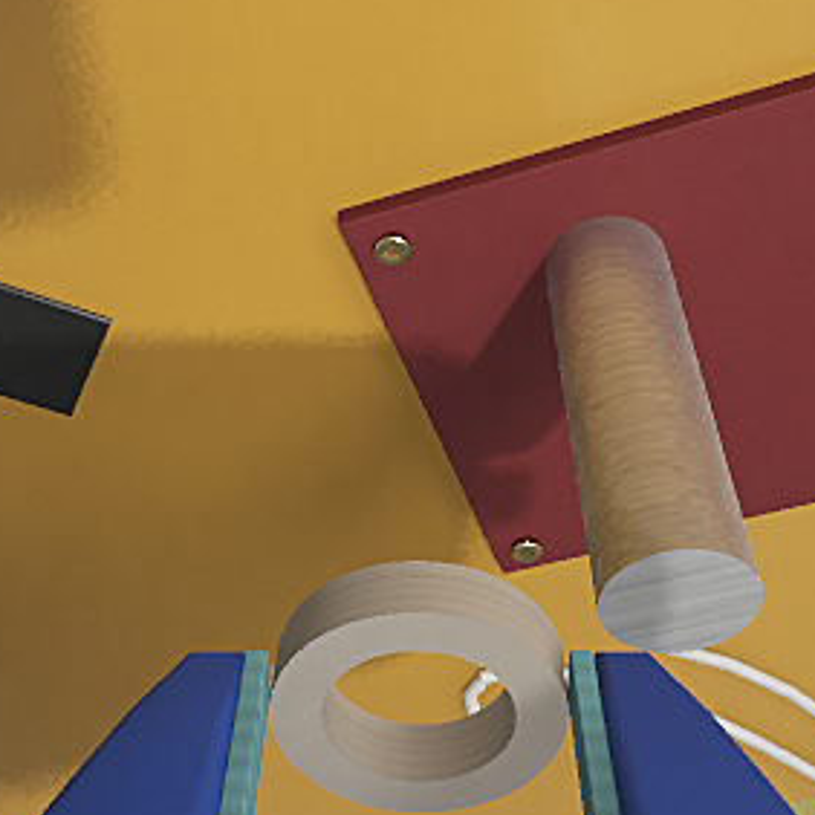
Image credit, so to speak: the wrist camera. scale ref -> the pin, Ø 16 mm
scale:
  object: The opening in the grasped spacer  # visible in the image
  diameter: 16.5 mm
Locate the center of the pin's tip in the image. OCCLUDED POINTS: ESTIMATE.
(679, 603)
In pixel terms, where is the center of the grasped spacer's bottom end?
(419, 662)
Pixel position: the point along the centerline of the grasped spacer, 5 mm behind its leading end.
(419, 710)
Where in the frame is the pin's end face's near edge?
(678, 549)
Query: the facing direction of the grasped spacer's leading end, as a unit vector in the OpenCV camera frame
[0.02, -0.50, 0.87]
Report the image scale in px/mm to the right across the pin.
10.4
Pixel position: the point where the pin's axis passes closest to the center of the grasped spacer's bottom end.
(698, 688)
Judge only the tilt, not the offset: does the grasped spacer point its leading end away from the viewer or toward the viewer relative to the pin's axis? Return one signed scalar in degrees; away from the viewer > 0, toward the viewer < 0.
6
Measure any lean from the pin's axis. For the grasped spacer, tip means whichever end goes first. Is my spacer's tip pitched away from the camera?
Yes.
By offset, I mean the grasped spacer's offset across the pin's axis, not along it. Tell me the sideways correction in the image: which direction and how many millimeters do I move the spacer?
Right, 24.5 mm
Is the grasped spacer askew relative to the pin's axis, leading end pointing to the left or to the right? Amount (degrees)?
right, 1°
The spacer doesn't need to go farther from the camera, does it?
Yes, it does.
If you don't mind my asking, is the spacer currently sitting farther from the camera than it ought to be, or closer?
closer
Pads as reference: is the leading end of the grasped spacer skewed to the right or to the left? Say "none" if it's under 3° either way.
none
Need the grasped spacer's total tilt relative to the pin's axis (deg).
6°
